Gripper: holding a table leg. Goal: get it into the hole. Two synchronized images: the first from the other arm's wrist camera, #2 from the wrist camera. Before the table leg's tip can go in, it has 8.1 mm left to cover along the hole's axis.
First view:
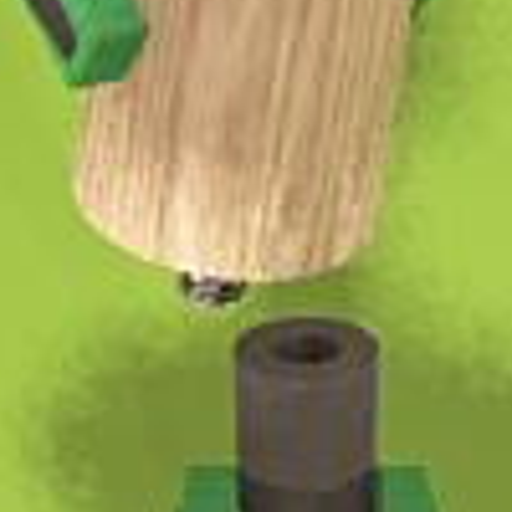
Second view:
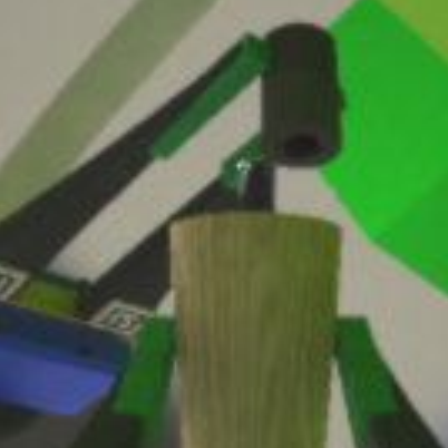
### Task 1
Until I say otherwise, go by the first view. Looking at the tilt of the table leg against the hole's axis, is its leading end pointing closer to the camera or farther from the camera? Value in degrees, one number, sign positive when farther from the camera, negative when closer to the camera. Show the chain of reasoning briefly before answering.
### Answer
If it were straight, the table leg would be seen about 68° from end-on
It's seen about 54° from end-on
Its tail end leans 68 - 54 = 14° closer to the camera, so its leading end points farther from the camera
Final answer: +14
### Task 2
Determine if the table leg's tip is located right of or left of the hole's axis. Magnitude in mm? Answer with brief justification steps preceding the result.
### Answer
Leading end at [210, 289], hole at [305, 346]
Gap along the axis ≈ 8.1 mm
Pushed straight in, it lands at [213, 353]
Its miss has a component of 92.5 px left
Scale that way ≈ 8.43 px/mm
Offset = 92.5 / 8.43 = 11.0 mm
Final answer: 11.0 mm left
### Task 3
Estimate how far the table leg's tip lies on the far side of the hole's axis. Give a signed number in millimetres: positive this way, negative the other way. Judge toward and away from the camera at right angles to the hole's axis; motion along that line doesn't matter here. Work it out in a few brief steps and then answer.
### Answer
The first view: leading end at [210, 289], hole at [305, 346]
The second view: leading end at [257, 163], hole at [301, 147]
Let g be the gap along the axis, d the offset away from the first view's camera, and s the offset to the right in the first view
s ≈ -11.0 mm
In the first view it looks 6.6 mm out along the axis: 0.91 g + 0.42 d + 0.02 s = 6.6
In the second view it looks 3.1 mm out along the axis: 0.83 g - 0.41 d + 0.38 s = 3.1
Solving: g = 8.1 mm, d = -1.3 mm
Final answer: -1.3
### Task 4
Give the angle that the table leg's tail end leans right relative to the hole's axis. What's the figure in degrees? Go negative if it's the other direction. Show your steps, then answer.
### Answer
Leading end at [210, 289]
30 mm back along its center line: [248, 55]
If it were straight, that would be at [200, 32]
The difference has a component of 49.3 px right
At about 9.59 px/mm, that's 49.3 / 9.59 = 5.1 mm
Its tail end leans asin(5.1 / 30) = 10° that way, so its leading end points left
Final answer: +10
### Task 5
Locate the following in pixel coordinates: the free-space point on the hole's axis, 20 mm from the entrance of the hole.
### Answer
[303, 185]
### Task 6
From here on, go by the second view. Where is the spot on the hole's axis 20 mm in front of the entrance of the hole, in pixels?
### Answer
[304, 230]
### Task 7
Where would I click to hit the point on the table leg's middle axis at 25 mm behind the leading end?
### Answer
[255, 288]
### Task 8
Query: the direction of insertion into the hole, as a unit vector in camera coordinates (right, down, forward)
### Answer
[0.00, -0.92, 0.38]
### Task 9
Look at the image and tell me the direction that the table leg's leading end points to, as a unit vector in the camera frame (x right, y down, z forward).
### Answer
[0.01, -0.99, 0.10]
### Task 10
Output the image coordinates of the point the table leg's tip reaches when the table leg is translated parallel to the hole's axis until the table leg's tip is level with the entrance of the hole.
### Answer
[257, 130]
